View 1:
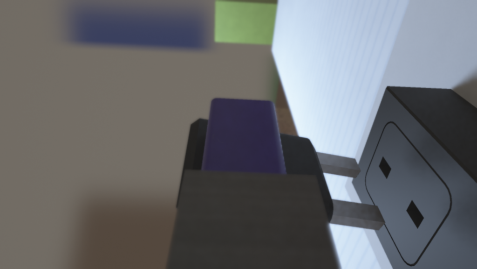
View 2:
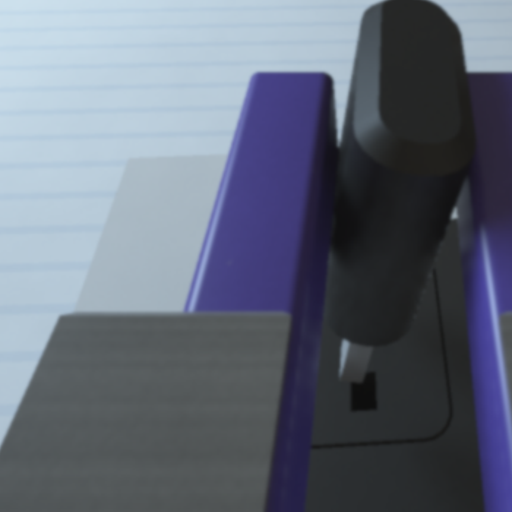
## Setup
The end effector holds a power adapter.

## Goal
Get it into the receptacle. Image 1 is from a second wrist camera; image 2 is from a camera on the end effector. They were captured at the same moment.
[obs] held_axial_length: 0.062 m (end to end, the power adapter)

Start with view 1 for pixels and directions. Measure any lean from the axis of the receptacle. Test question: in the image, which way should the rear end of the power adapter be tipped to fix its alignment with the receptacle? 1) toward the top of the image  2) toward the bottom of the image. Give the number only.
2
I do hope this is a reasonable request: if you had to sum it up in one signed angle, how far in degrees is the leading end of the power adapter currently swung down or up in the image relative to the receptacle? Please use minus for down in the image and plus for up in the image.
-7.0°
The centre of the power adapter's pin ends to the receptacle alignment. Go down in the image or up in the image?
up
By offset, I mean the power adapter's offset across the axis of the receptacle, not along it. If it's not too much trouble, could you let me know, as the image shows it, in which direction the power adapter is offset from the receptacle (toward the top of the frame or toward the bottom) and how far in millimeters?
Toward the bottom of the frame, 1.1 mm
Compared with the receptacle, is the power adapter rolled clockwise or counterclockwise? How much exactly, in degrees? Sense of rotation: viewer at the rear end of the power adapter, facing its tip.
clockwise, 3.4°
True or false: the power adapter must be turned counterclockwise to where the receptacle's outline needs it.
True
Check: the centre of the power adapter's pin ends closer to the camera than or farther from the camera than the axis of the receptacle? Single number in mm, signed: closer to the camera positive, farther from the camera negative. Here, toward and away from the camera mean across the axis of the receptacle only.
-0.7
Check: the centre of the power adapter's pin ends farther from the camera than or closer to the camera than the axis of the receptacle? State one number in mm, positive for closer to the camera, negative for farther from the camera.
-0.7
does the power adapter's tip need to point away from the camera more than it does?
no
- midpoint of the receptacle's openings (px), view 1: (398, 188)
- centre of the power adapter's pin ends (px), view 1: (367, 191)
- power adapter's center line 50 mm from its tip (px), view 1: (222, 167)
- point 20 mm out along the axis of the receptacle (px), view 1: (340, 187)
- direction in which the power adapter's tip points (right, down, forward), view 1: [0.97, 0.17, 0.16]
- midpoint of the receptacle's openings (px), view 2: (362, 336)
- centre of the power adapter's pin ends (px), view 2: (354, 309)
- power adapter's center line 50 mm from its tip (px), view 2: (401, 123)
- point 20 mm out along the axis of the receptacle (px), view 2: (359, 280)
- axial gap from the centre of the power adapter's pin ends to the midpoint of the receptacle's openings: 10.7 mm
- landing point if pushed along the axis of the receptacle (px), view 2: (356, 338)
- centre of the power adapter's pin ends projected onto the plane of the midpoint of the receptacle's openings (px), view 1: (397, 191)
